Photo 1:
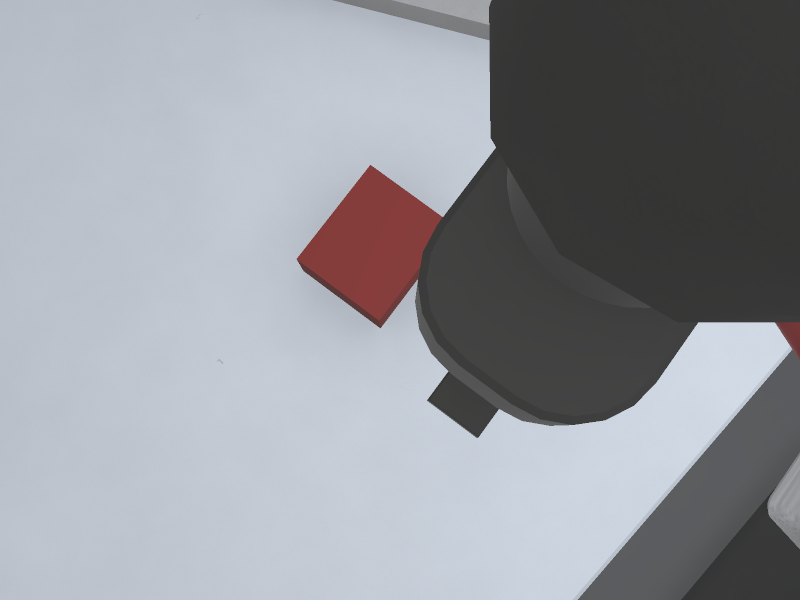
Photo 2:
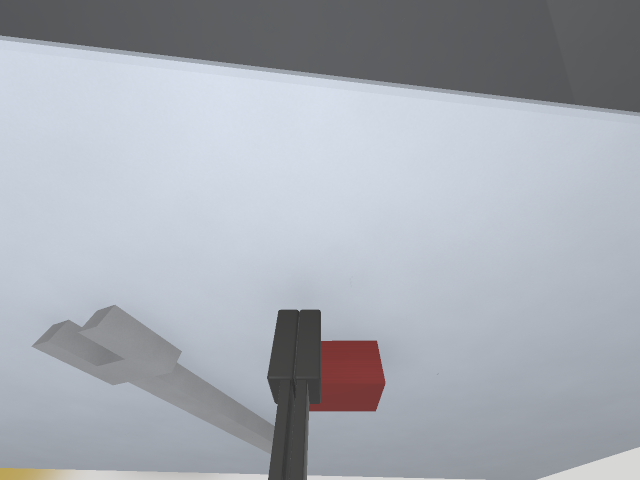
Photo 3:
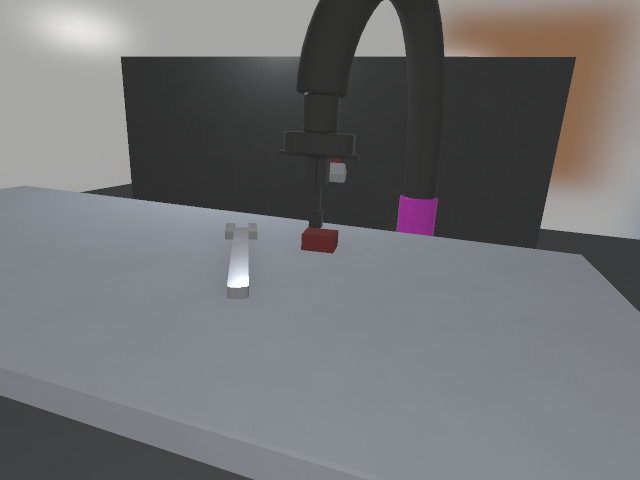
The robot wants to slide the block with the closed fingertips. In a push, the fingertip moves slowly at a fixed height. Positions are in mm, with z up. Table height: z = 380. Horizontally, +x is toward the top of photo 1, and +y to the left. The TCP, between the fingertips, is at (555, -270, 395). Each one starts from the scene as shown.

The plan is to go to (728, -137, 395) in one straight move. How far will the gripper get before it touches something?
About 30 mm

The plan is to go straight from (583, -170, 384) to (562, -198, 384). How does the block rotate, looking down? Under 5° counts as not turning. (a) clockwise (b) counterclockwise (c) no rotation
b

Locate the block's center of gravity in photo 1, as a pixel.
(375, 248)

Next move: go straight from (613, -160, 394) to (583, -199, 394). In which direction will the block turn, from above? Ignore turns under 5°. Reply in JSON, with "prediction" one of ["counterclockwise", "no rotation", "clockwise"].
{"prediction": "no rotation"}

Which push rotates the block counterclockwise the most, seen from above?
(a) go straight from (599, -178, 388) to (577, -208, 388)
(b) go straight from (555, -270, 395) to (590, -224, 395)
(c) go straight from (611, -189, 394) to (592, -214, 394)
(b)

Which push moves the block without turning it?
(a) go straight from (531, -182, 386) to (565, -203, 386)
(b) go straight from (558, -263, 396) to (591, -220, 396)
(a)
